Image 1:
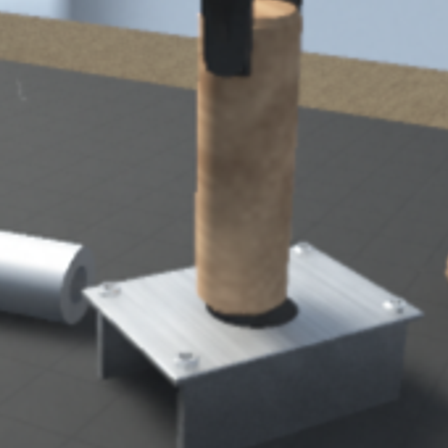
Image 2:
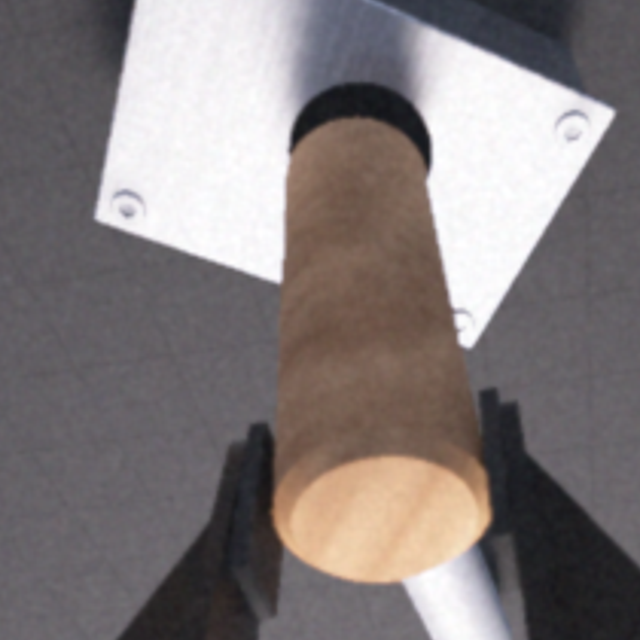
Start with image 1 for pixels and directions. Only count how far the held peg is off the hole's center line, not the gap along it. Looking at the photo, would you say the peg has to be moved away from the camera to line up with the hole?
No
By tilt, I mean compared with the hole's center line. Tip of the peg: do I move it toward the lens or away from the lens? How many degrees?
Toward the lens, 4°
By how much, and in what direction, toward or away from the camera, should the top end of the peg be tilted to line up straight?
4° away from the camera
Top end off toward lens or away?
toward
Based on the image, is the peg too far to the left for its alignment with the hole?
Yes
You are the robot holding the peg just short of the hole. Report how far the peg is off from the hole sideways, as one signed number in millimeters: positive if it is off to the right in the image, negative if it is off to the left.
-3.1 mm
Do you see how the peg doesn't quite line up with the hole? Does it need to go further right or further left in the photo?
It needs to go further right.
